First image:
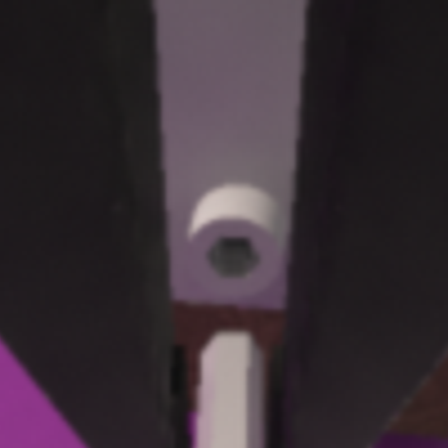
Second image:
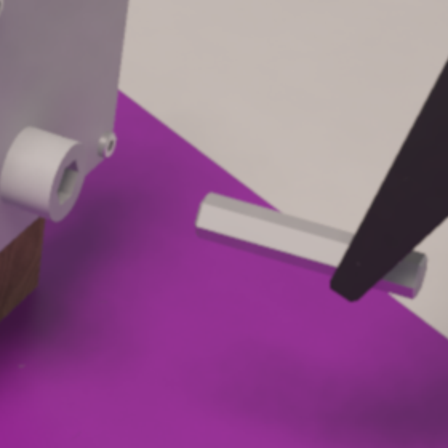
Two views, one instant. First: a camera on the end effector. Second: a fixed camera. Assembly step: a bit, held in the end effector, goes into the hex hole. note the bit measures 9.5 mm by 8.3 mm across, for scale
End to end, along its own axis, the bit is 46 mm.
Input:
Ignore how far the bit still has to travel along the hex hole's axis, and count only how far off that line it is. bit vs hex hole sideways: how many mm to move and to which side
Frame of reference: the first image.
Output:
2.7 mm, left
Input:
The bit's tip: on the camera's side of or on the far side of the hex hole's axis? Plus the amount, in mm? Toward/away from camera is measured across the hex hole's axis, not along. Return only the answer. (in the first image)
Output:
camera's side, 1.4 mm
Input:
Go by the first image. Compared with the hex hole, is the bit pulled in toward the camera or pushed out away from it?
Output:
Pulled in
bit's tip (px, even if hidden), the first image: (232, 351)
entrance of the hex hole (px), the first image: (233, 257)
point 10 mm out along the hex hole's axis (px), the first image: (227, 288)
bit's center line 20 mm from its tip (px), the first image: (229, 436)
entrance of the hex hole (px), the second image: (67, 182)
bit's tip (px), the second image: (201, 214)
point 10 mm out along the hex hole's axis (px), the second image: (111, 196)
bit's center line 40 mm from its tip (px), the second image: (393, 269)
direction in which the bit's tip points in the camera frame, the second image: [-0.89, -0.26, 0.38]
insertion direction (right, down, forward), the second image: [-0.85, -0.30, 0.44]
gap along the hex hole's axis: 29.0 mm
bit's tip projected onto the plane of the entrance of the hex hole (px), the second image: (74, 172)
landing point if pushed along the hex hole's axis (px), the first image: (249, 254)
